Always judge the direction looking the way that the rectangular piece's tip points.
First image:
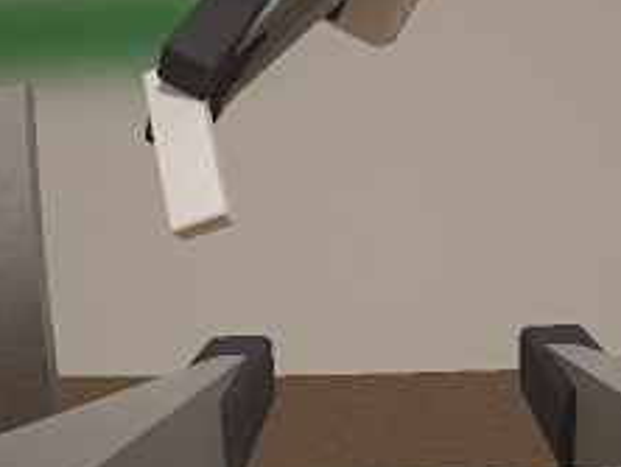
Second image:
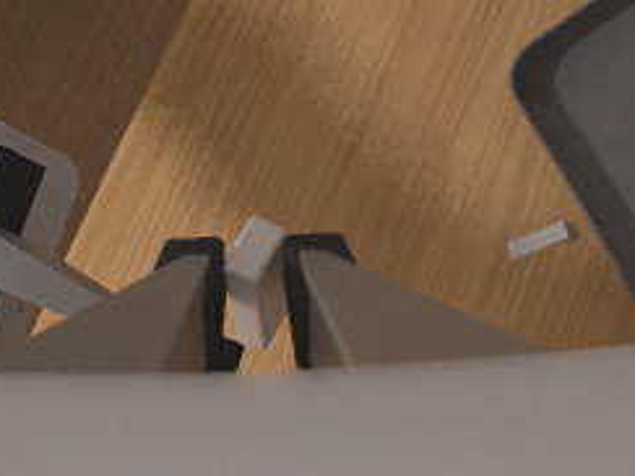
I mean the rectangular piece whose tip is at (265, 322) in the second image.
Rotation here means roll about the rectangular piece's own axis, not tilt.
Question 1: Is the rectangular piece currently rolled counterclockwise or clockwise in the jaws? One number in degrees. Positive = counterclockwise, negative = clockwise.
-30
